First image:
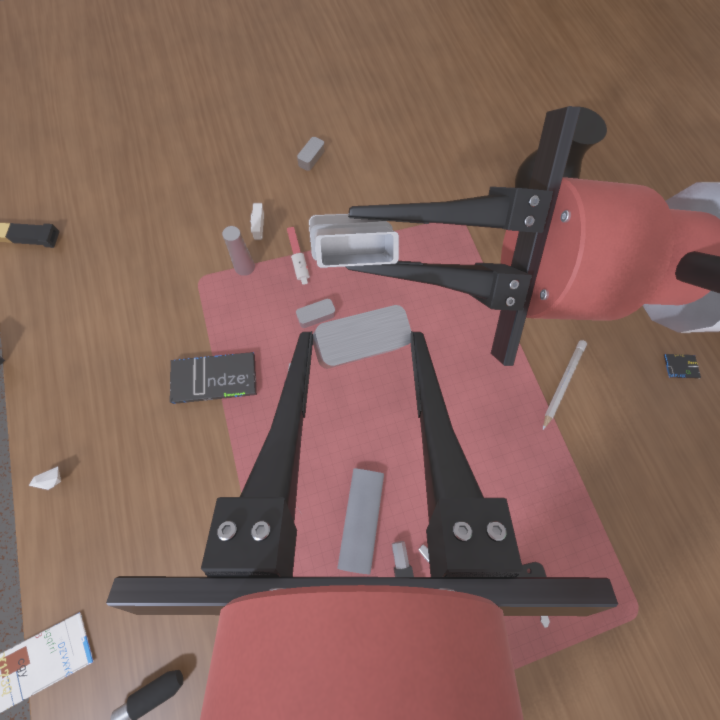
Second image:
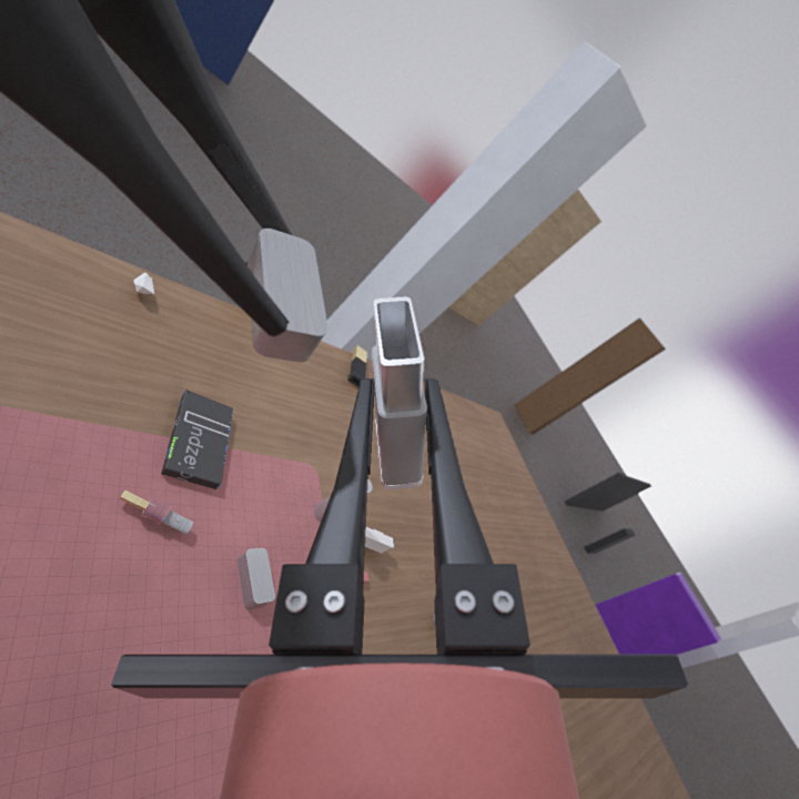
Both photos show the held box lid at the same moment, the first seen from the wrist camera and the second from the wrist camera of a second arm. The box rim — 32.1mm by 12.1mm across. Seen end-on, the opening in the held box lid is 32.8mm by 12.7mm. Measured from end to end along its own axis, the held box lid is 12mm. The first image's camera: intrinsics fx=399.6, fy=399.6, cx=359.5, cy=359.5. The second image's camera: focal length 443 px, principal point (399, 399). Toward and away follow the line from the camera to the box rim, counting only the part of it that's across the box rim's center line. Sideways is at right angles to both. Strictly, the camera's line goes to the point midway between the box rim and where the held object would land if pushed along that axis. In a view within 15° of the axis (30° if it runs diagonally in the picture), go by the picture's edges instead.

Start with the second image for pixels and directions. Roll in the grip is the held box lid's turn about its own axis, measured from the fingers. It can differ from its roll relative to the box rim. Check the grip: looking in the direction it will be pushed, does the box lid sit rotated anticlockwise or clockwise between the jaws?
It sits rotated anticlockwise between the jaws.

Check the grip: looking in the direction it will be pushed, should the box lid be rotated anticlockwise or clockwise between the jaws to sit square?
It should be rotated clockwise between the jaws.

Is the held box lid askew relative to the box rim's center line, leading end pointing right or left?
left

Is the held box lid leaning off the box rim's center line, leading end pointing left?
yes

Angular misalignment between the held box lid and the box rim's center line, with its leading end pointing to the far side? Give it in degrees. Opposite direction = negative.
+12

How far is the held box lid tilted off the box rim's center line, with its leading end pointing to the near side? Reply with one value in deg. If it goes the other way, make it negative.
-12

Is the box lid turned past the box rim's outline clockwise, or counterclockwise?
counterclockwise

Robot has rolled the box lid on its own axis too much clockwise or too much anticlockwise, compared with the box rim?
anticlockwise

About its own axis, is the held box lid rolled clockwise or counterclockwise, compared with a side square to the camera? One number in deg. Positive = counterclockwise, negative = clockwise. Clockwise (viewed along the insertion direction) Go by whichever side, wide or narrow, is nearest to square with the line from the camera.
+23

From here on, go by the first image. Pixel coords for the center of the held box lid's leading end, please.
(357, 339)

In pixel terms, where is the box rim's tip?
(357, 249)

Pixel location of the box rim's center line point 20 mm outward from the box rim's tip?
(364, 259)

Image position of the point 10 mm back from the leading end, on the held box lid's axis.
(363, 335)

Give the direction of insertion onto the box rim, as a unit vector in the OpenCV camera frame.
[-0.12, -0.42, 0.90]

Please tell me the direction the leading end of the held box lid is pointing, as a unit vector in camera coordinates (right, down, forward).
[-0.23, 0.12, 0.97]

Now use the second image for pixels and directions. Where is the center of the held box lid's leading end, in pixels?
(277, 309)

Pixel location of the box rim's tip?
(397, 328)

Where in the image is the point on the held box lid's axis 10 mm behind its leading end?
(290, 285)

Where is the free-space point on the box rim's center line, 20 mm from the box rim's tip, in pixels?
(396, 269)

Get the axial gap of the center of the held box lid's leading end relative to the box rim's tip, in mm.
8.4

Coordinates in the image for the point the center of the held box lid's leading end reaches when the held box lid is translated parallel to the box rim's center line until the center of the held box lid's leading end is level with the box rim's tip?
(283, 332)

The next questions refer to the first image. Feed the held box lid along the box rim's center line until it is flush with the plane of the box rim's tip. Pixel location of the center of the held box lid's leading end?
(355, 332)

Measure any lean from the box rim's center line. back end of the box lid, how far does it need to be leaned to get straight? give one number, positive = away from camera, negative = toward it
+27°

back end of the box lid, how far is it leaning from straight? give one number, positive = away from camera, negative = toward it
-27°

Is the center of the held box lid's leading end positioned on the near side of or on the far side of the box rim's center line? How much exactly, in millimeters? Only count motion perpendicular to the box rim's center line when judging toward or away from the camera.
31.2 mm to the far side

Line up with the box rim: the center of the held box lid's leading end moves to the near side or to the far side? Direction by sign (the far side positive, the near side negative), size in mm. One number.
-31.2
